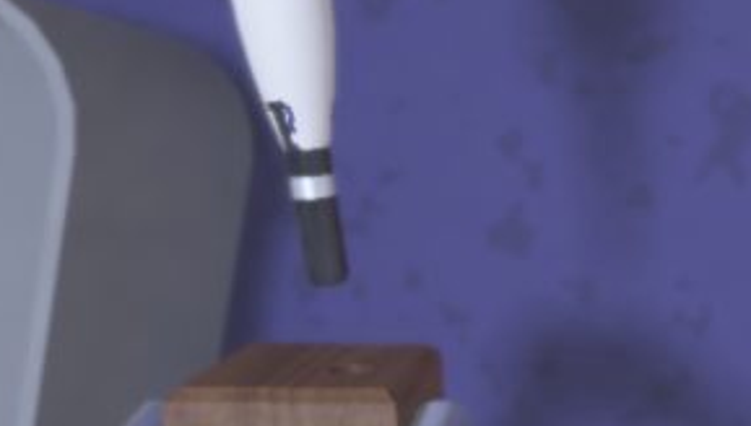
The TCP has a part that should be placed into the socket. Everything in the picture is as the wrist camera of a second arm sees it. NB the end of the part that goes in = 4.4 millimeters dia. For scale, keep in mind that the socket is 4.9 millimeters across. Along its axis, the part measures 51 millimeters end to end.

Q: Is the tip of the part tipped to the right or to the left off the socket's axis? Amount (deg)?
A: 5° right

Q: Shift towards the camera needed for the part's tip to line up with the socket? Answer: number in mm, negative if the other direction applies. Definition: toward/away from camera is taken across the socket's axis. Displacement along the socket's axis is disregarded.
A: -1.1

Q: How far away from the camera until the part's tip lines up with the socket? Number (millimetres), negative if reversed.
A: +1.1

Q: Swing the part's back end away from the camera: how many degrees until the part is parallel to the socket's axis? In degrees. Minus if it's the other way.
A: +1

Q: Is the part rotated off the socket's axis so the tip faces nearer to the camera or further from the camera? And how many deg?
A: 1° further
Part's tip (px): (329,283)
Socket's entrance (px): (349,369)
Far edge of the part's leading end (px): (329,280)
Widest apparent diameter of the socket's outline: 46 px
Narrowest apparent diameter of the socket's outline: 10 px
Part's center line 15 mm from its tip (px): (306,142)
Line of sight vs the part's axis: 80°
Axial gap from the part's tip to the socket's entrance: 10.0 mm
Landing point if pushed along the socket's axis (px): (335,372)
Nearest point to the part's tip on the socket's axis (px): (344,280)
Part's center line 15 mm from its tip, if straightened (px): (320,142)
